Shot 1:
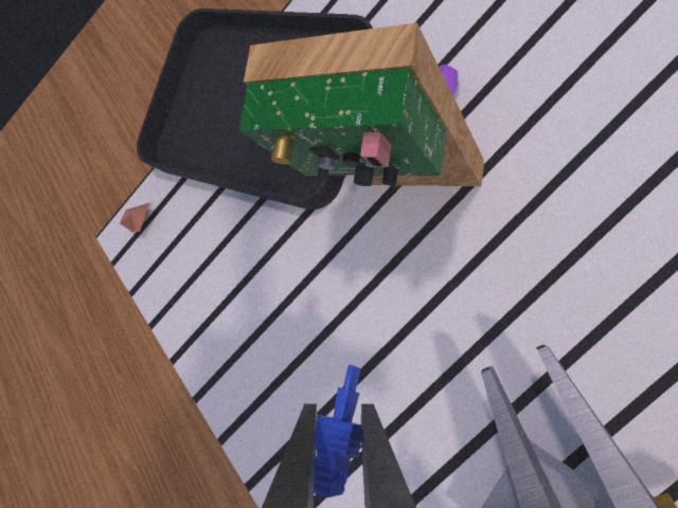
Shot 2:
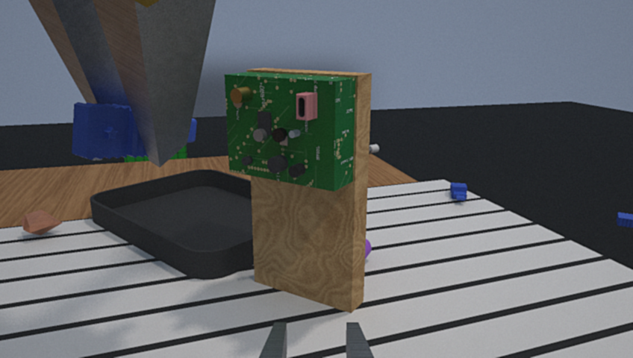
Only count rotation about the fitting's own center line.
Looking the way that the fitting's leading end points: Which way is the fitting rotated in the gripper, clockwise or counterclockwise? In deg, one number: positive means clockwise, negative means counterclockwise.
-21
